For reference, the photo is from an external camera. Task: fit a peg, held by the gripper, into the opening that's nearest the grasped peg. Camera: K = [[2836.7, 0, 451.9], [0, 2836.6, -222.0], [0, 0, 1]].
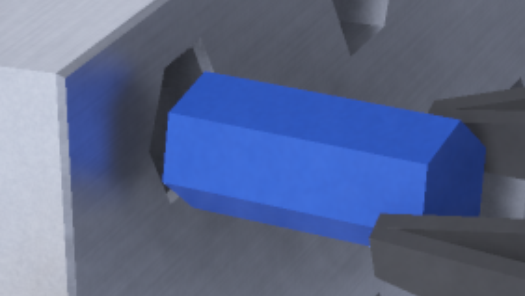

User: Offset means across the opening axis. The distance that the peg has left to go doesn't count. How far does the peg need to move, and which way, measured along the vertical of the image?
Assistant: 1.7 mm toward the top
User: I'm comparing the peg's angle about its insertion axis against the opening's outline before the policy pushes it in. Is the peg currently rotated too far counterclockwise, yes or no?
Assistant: Yes.
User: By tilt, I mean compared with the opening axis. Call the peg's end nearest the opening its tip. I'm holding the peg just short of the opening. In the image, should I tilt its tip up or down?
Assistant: Down
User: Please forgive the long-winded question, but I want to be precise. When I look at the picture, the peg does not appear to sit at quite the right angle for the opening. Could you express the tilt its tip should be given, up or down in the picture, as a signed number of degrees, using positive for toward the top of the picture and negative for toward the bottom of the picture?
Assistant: -3°
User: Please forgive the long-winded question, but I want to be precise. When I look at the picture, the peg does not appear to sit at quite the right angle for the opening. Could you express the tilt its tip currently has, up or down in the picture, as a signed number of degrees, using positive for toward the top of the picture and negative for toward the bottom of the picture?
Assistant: +3°
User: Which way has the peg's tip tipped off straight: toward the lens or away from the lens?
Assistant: Away from the lens, by 8°.
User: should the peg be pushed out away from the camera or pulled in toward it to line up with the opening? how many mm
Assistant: pushed out away from the camera, 5.2 mm
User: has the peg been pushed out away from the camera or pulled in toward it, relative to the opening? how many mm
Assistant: pulled in toward the camera, 5.2 mm
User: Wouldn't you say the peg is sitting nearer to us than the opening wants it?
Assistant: Yes
